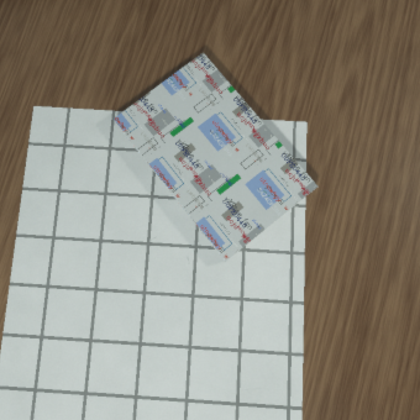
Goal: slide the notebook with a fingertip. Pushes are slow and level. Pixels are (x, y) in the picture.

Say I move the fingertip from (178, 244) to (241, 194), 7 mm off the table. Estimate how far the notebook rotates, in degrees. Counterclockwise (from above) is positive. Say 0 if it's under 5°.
27
